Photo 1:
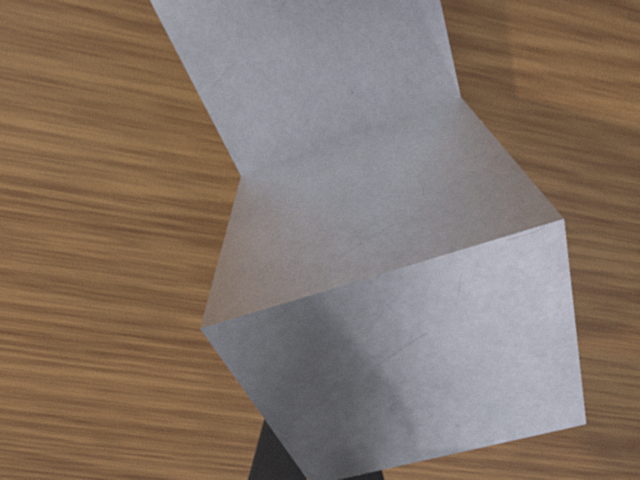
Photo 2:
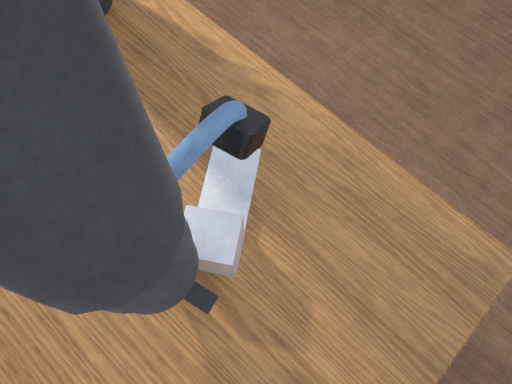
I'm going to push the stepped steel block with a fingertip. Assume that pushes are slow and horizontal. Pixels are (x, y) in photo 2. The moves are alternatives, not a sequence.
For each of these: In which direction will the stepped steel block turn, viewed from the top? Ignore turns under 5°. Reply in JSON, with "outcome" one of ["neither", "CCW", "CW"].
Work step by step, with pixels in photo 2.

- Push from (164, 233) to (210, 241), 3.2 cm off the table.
Center of mass: (217, 224)
Looking along the push, its line passes 1.9 cm right of the center of mass.
Pushing on the right turns it counterclockwise.
Answer: {"outcome": "CCW"}

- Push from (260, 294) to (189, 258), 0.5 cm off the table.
Center of mass: (217, 224)
Looking along the push, its line passes 3.6 cm left of the center of mass.
Pushing on the left turns it clockwise.
Answer: {"outcome": "CW"}

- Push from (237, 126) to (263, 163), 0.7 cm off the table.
Center of mass: (217, 224)
Looking along the push, its line passes 7.0 cm left of the center of mass.
Pushing on the left turns it clockwise.
Answer: {"outcome": "CW"}

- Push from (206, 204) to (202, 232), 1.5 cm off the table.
Center of mass: (217, 224)
Looking along the push, its line passes 1.3 cm right of the center of mass.
Pushing on the right turns it counterclockwise.
Answer: {"outcome": "CCW"}

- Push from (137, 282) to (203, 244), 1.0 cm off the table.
Center of mass: (217, 224)
Looking along the push, its line passes 0.5 cm right of the center of mass.
Pushing on the right turns it counterclockwise.
Answer: {"outcome": "CCW"}

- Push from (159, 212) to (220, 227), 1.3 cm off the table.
Center of mass: (217, 224)
The line of the push goes through the center of mass.
That leaves almost no lever to turn it.
Answer: {"outcome": "neither"}
